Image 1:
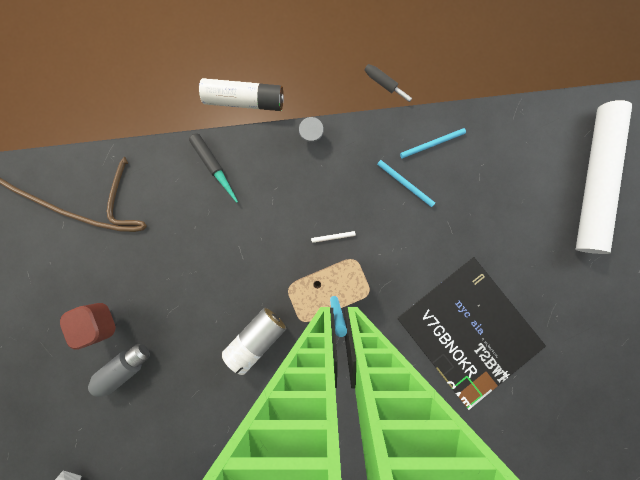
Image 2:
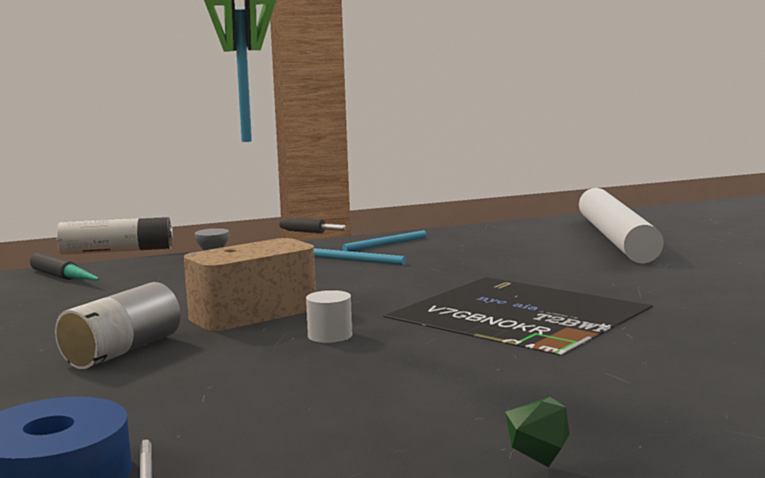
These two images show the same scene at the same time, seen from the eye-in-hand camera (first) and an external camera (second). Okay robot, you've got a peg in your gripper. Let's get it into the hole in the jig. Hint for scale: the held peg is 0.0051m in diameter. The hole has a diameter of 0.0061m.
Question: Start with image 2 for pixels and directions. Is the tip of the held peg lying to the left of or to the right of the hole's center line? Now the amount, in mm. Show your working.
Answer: Leading end at (246, 141), hole at (230, 250)
Gap along the axis ≈ 54.2 mm
Pushed straight in, it lands at (253, 251)
Its miss has a component of 22.4 px to the right
Scale that way ≈ 2.05 px/mm
Offset = 22.4 / 2.05 = 10.9 mm
So: 10.9 mm right
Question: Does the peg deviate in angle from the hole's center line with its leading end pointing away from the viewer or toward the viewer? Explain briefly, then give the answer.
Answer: If it were straight, the peg would be seen about 84° from end-on
It's seen about 79° from end-on
Its back end leans 84 - 79 = 5° toward the viewer, so its leading end points away from the viewer
So: away
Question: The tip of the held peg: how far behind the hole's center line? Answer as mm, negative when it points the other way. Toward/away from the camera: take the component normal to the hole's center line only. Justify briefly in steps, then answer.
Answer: Leading end at (246, 141), hole at (230, 250)
Gap along the axis ≈ 54.2 mm
Pushed straight in, it lands at (253, 251)
Its miss has a component of 2.0 px toward the viewer
Scale that way ≈ 0.44 px/mm
Offset = 2.0 / 0.44 = 4.5 mm
So: -4.5
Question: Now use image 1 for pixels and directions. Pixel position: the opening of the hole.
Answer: (317, 284)
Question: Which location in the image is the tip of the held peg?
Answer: (334, 299)
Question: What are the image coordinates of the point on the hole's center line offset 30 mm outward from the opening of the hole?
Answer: (317, 288)
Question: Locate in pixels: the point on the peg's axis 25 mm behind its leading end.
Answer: (336, 309)
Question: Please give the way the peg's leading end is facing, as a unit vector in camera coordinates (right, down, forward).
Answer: [0.00, -0.02, 1.00]
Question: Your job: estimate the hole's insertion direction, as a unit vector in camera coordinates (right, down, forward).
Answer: [0.00, 0.07, 1.00]
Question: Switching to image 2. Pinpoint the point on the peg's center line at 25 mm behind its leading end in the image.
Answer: (243, 89)
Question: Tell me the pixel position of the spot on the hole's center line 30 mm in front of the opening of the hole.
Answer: (226, 190)
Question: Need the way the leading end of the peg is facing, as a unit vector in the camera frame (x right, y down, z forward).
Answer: [0.01, 0.96, 0.30]
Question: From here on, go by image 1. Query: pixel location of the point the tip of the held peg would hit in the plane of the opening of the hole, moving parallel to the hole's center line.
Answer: (331, 291)
